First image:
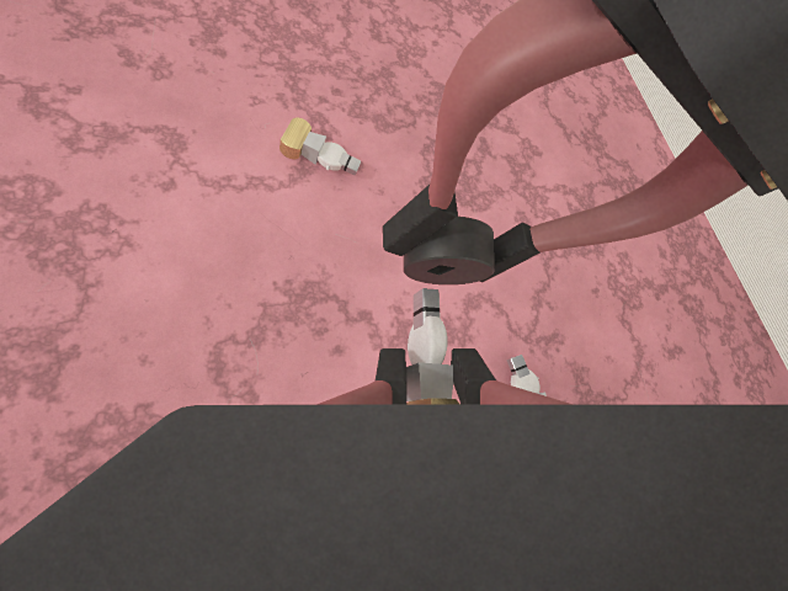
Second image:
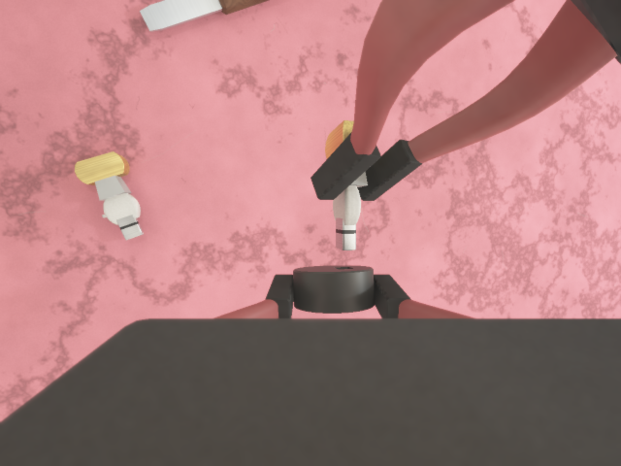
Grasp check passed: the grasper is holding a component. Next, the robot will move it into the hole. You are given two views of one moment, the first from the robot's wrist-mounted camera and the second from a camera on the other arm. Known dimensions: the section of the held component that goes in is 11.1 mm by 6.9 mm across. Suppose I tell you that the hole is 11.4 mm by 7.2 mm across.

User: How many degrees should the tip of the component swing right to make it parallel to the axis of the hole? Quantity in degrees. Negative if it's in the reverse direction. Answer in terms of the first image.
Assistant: 3
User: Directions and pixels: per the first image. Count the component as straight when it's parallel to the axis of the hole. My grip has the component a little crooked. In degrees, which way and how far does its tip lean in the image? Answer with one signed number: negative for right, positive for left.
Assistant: 3°
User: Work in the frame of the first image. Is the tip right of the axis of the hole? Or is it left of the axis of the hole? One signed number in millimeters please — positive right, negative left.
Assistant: -5.7
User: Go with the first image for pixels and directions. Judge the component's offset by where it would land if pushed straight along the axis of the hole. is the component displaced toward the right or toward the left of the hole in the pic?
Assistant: toward the left
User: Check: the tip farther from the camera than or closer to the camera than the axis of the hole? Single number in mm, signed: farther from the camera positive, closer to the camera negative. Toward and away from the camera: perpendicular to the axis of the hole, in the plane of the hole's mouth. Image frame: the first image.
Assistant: 3.6
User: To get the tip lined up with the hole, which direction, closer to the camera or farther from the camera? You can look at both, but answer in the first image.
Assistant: Closer
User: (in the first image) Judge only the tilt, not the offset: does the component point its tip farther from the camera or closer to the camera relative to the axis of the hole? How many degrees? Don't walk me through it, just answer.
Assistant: 5° farther
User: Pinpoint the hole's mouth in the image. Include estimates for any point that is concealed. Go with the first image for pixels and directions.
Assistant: (440, 270)
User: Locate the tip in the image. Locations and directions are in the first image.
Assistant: (425, 292)
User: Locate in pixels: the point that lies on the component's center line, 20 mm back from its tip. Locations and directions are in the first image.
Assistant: (426, 343)
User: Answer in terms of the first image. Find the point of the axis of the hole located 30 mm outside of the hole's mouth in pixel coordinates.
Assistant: (439, 348)
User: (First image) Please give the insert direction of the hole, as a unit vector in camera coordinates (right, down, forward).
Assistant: [0.04, -0.97, 0.24]
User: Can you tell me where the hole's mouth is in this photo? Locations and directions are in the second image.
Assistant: (343, 268)
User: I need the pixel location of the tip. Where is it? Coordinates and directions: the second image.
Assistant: (345, 249)
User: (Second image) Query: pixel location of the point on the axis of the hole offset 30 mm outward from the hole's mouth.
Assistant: (341, 200)
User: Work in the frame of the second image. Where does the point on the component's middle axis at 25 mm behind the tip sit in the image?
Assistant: (346, 195)
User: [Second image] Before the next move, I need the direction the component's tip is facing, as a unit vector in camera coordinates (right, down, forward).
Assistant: [0.01, 1.00, 0.07]
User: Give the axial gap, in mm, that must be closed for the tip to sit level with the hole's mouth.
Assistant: 8.3 mm
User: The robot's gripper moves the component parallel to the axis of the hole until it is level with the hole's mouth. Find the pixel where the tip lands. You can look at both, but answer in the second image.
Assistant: (346, 266)
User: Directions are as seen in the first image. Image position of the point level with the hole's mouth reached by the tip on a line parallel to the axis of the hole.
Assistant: (425, 272)
